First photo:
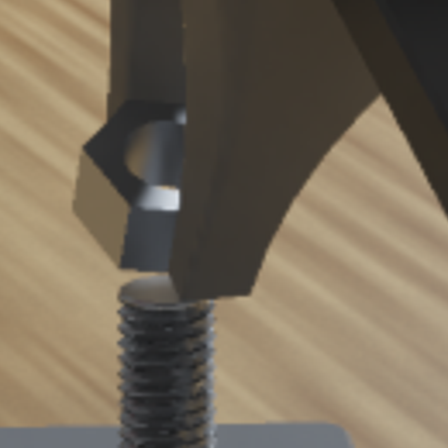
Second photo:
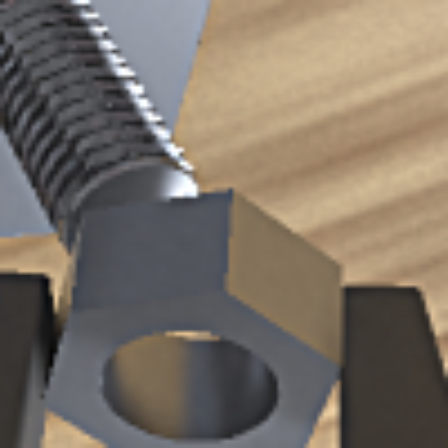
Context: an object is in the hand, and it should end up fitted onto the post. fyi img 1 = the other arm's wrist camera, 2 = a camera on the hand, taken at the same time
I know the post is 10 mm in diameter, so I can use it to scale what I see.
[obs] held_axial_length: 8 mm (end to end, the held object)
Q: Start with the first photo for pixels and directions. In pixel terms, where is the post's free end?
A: (166,288)
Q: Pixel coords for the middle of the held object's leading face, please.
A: (163,220)
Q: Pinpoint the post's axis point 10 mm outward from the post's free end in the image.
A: (165,191)
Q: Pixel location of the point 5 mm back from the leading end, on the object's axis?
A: (171,182)
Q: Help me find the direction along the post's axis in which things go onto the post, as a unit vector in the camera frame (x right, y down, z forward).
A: [0.03, 0.94, 0.33]
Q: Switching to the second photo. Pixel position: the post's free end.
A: (133,219)
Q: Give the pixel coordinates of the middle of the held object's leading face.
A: (197,284)
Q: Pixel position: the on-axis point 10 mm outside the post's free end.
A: (196,325)
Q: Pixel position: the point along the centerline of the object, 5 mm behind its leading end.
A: (192,344)
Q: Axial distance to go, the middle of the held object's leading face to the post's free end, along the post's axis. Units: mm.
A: 7 mm
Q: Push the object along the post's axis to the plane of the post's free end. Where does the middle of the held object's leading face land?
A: (156,216)
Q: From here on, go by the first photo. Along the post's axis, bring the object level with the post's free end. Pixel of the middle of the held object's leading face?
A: (164,284)
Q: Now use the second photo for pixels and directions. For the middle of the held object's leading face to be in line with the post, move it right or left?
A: Left
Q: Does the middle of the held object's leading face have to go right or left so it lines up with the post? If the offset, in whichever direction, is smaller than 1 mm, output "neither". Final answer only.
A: Left
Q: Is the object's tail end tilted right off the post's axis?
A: No
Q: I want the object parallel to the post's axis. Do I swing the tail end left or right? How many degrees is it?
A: 25.5 degrees right
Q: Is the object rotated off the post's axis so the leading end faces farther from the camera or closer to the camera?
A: Farther
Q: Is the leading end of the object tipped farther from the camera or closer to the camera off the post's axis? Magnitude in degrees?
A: 8.5 degrees farther
